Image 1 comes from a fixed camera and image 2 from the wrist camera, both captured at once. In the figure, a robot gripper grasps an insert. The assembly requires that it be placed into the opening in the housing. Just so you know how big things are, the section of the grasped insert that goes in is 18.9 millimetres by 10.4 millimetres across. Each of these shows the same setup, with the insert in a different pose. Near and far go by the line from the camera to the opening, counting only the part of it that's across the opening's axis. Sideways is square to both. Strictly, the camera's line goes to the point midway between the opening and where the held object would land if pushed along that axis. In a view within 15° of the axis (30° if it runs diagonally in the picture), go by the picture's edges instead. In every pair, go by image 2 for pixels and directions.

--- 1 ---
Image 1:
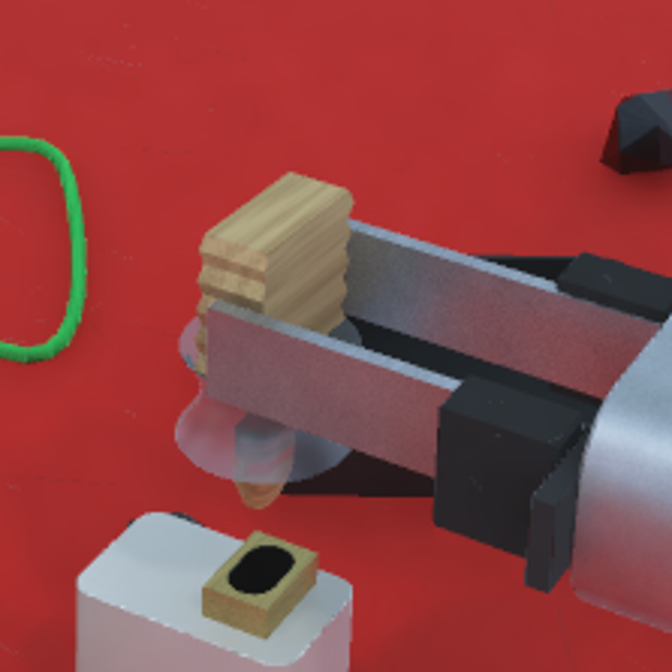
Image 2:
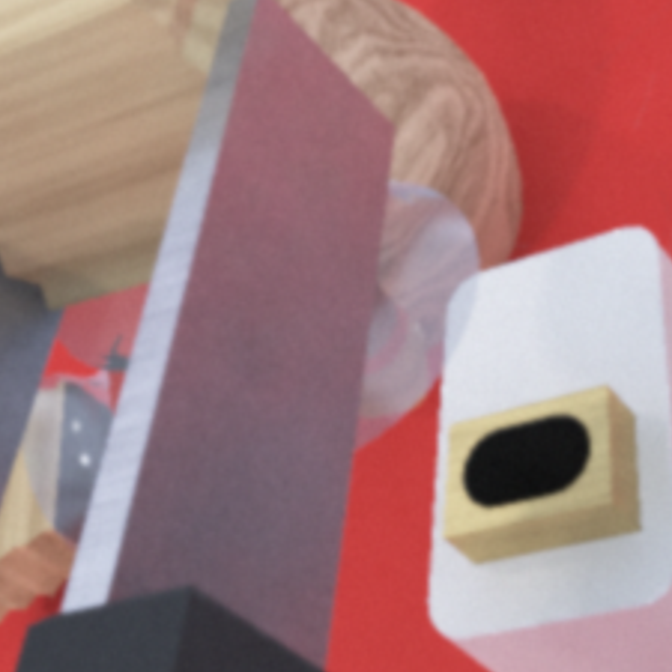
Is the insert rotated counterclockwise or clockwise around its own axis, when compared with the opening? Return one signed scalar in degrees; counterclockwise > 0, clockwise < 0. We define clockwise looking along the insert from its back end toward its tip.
-1

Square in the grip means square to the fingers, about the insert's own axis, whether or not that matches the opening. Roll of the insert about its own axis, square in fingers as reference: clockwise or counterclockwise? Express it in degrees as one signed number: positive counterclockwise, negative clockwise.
0

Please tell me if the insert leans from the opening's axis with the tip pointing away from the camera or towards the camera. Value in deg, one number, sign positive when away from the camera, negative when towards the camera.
1

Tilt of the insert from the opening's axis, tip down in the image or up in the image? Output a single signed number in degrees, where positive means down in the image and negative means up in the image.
2

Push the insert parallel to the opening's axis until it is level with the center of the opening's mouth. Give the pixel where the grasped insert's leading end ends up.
(490, 483)

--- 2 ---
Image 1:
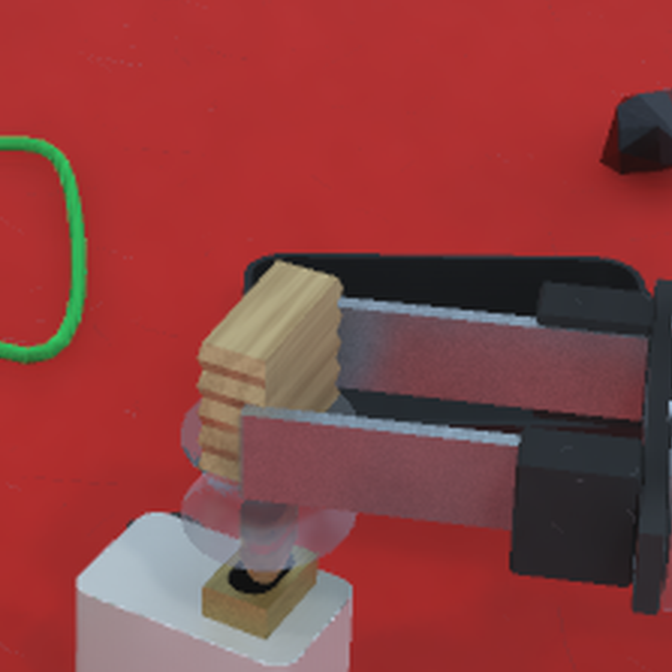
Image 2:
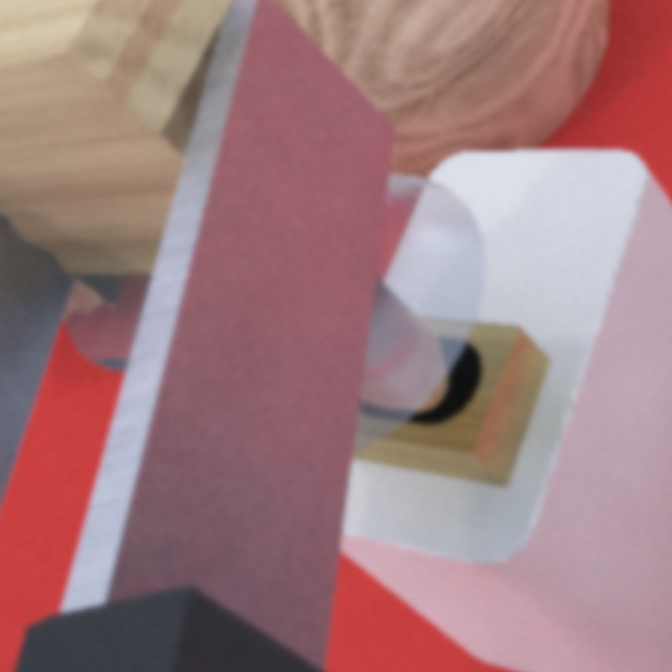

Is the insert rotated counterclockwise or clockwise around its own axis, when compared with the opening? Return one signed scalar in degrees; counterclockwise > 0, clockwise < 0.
2

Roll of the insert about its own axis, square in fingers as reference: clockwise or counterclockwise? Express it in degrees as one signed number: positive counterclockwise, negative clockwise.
-17

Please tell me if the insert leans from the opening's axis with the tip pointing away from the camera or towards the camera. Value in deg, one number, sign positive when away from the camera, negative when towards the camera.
-3

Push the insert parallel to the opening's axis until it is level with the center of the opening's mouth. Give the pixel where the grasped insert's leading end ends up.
(414, 389)

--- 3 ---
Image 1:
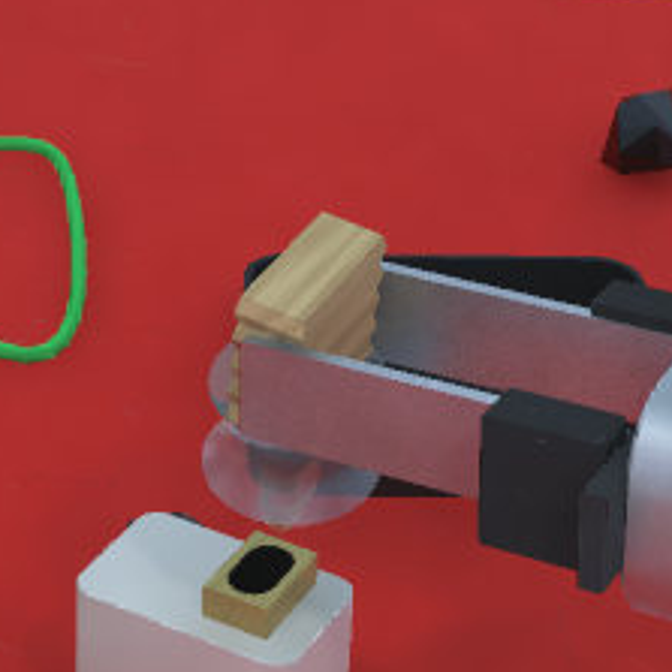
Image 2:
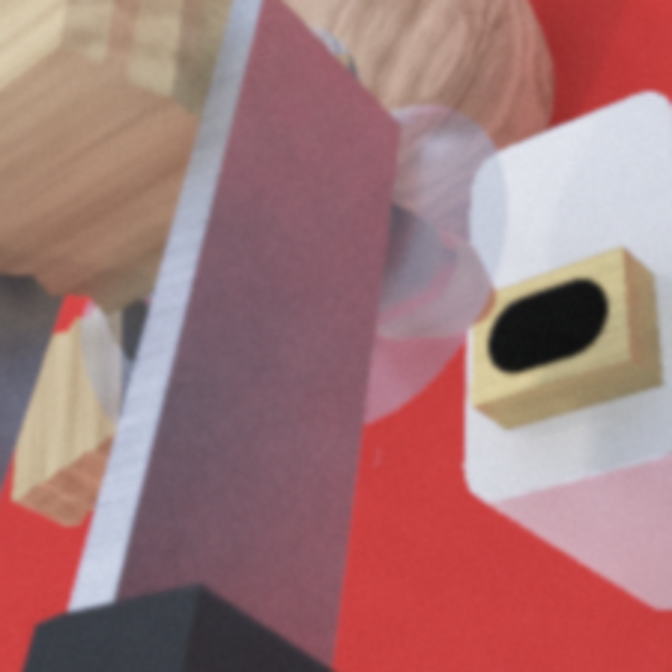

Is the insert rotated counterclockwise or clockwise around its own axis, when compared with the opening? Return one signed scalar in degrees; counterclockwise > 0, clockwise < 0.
0

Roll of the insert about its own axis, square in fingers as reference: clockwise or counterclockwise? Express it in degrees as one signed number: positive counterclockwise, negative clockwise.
1

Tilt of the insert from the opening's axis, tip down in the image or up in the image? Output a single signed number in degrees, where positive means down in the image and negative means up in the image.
-8

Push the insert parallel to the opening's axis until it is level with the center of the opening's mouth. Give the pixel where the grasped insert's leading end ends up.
(543, 367)
